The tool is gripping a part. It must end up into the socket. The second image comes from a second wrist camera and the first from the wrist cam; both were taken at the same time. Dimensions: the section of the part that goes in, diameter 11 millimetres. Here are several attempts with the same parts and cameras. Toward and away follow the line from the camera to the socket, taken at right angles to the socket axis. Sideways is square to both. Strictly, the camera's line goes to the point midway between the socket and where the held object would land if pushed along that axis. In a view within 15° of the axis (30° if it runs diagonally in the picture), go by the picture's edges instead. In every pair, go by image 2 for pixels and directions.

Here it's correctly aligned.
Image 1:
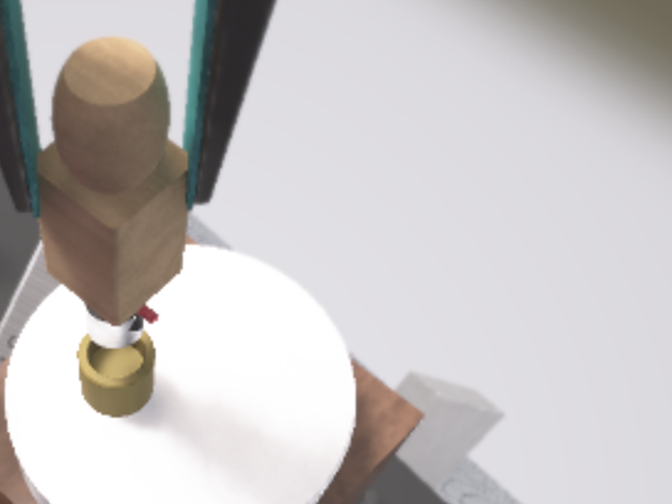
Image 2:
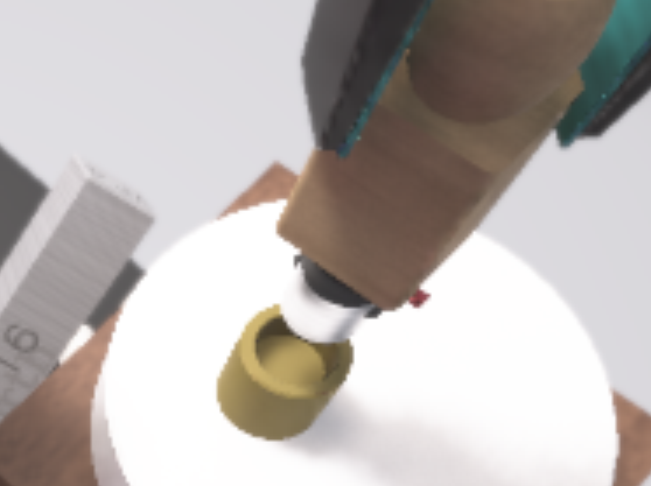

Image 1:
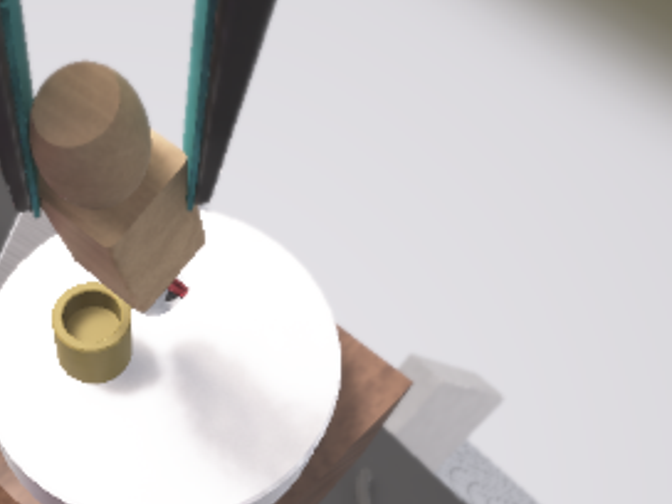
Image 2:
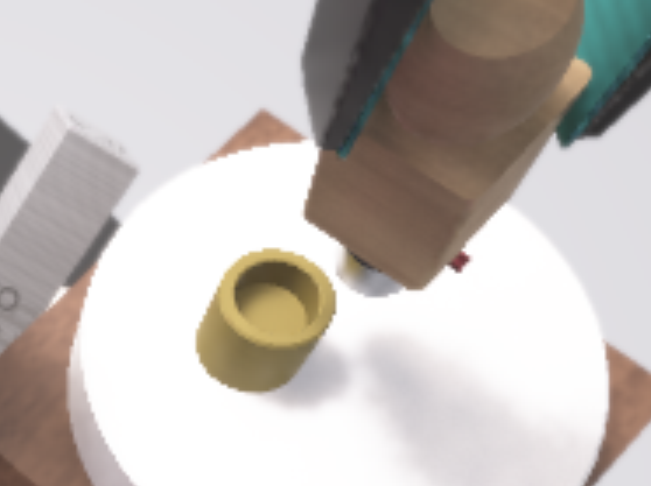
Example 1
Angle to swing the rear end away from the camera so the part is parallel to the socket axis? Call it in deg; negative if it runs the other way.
16
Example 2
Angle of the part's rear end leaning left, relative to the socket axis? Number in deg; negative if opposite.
5
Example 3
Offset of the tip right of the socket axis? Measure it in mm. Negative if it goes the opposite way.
8.4

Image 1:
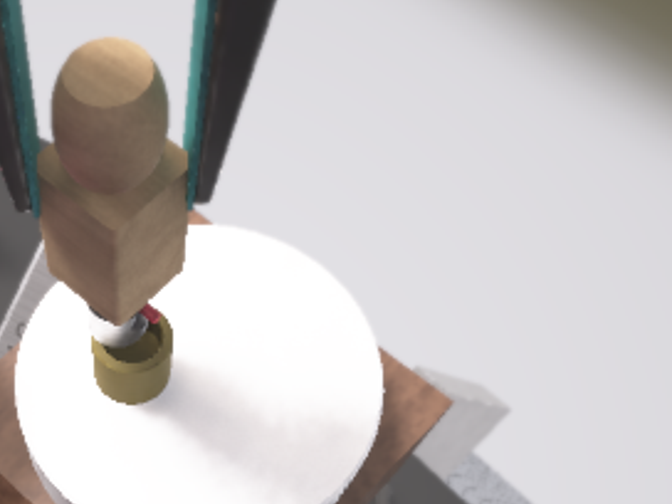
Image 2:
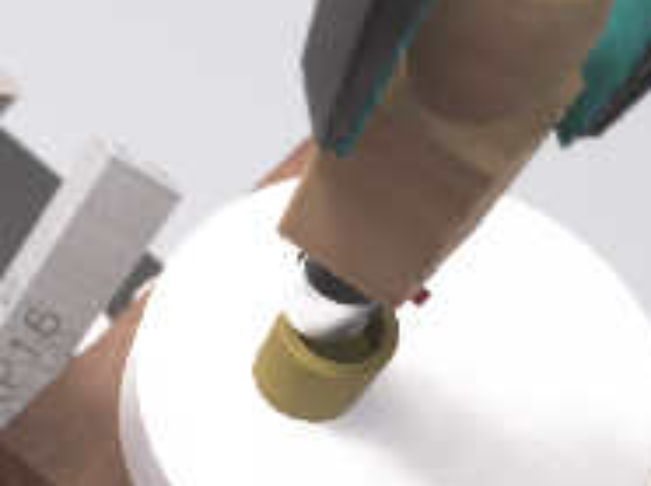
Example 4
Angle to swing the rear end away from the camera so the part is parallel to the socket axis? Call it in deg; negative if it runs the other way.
1
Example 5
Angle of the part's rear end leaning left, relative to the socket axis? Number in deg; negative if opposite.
0
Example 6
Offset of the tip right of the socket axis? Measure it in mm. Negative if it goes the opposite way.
-3.0

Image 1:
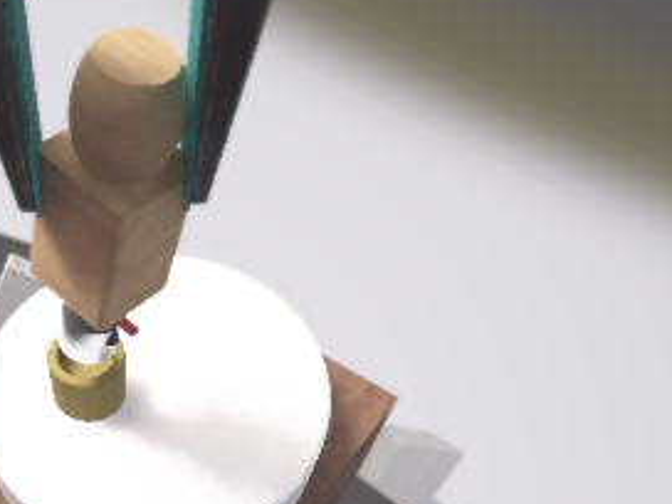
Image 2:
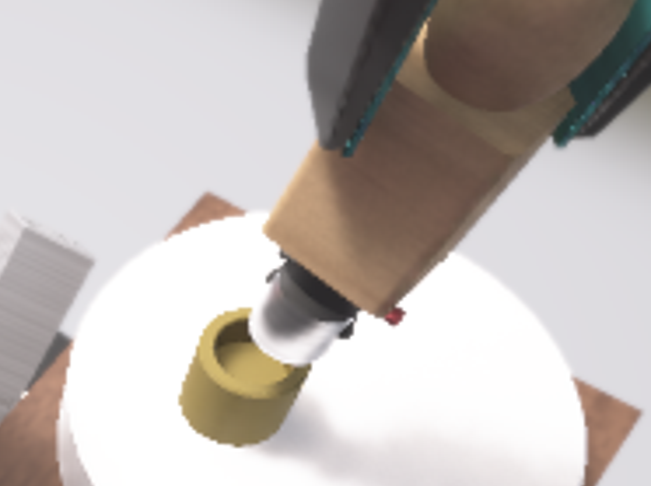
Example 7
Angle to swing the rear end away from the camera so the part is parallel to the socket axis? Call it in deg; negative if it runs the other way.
-6
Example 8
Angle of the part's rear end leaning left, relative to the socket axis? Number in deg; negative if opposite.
-8
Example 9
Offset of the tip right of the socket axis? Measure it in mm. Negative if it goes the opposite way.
2.8

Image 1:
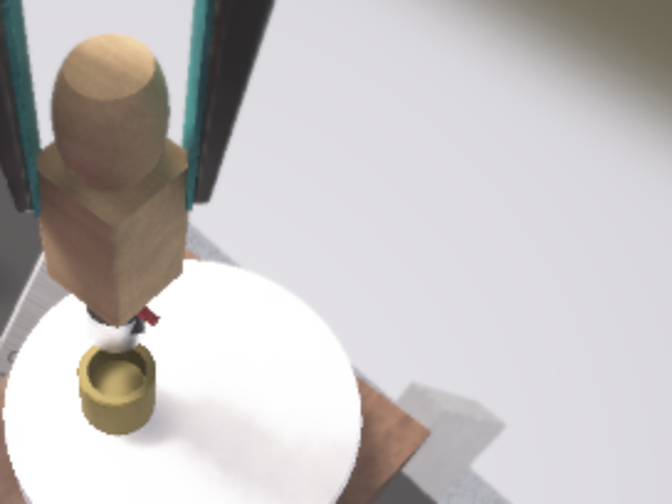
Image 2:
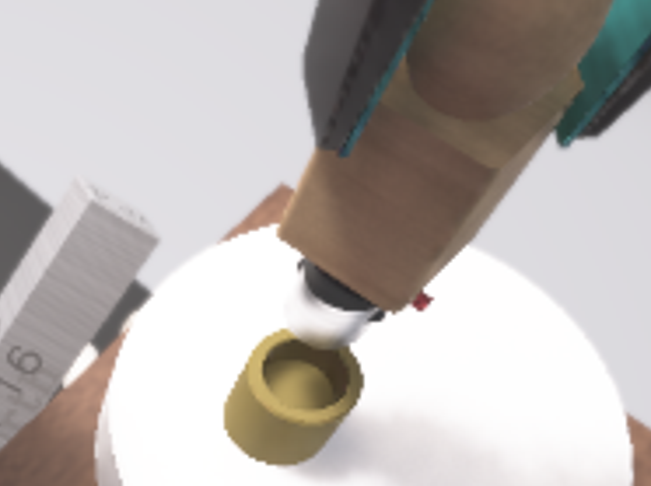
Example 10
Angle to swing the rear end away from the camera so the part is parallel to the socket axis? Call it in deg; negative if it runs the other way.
-1
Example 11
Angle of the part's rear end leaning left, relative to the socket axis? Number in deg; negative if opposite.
1
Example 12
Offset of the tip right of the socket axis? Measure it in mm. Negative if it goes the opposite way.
-2.0
